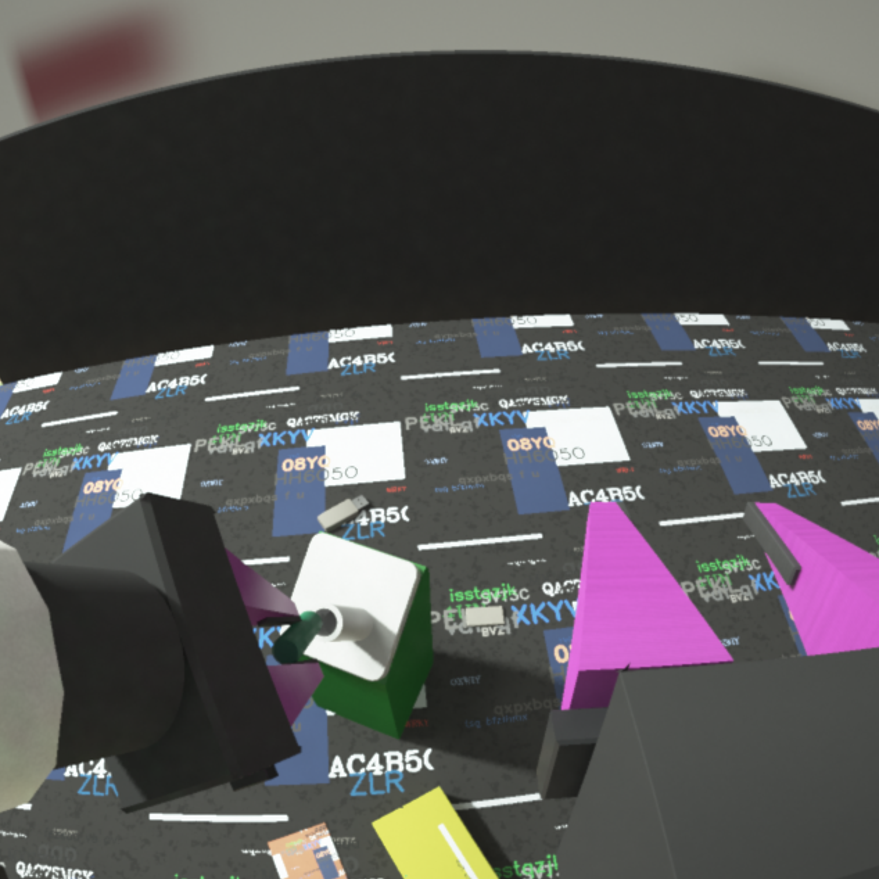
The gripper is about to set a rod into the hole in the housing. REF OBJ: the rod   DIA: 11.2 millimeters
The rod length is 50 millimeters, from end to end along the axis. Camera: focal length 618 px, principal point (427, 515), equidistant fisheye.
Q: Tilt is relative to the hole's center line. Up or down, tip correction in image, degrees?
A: Down 13°
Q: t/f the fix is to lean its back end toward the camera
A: false
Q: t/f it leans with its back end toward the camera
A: true
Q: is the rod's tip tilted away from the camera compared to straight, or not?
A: yes
